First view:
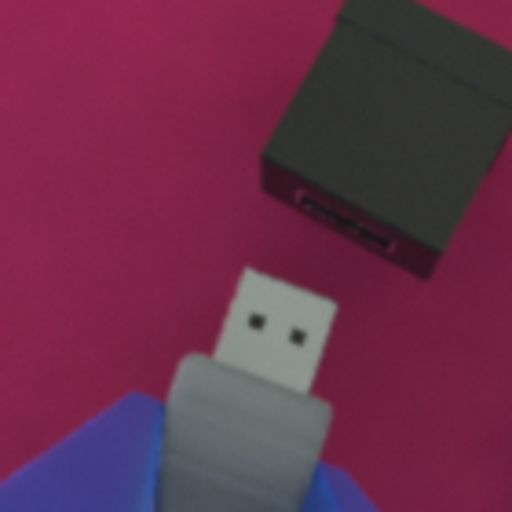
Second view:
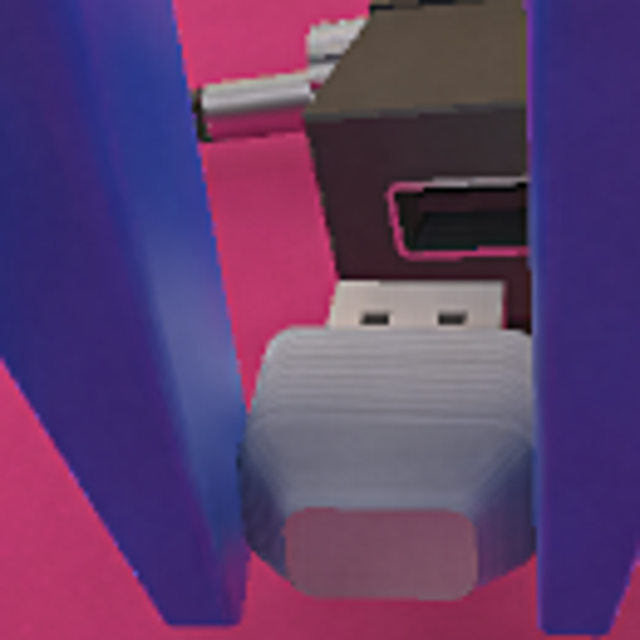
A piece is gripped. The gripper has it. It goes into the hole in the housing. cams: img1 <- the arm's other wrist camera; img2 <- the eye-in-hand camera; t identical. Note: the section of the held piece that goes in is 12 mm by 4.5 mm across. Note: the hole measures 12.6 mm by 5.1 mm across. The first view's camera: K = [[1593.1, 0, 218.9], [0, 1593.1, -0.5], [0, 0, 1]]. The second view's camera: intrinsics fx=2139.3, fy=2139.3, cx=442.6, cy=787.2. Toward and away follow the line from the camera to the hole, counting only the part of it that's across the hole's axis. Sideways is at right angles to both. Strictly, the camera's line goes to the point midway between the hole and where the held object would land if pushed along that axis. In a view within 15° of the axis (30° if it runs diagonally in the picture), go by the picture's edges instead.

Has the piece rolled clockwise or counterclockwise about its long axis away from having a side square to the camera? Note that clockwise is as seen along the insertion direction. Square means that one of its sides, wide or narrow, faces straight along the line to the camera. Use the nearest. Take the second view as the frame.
counterclockwise

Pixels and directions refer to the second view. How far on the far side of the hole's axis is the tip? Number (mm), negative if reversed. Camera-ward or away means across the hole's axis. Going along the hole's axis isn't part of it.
2.8

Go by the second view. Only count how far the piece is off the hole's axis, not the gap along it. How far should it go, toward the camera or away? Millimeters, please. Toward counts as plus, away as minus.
+2.8 mm

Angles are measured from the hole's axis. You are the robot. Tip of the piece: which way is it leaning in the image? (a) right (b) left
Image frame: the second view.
b

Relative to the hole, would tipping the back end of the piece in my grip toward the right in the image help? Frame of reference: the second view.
No

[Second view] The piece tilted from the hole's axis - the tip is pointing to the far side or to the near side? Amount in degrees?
6 degrees to the far side

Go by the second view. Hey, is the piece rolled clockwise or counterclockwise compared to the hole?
clockwise

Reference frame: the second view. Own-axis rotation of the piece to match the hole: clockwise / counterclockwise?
counterclockwise
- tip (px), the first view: (289, 287)
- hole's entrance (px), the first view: (345, 221)
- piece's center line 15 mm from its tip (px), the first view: (249, 405)
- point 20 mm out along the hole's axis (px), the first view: (266, 364)
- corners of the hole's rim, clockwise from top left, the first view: (301, 191), (392, 241), (388, 250), (300, 201)
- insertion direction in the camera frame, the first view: [0.50, -0.81, 0.30]
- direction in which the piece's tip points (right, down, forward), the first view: [0.33, -0.88, 0.33]
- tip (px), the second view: (421, 309)
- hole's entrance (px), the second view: (479, 217)
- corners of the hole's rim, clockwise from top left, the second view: (392, 189), (557, 180), (567, 245), (405, 252)
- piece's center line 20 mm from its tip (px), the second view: (396, 456)
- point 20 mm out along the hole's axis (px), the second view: (410, 353)
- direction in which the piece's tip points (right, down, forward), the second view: [0.07, -0.64, 0.76]
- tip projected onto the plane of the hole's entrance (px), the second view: (455, 242)
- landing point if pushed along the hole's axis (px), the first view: (329, 216)

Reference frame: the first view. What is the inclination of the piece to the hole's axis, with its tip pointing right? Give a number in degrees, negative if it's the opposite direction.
-10

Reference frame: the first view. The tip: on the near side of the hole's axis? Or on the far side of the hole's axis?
far side

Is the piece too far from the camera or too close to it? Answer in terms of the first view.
Too far from the camera, by 2.1 mm.
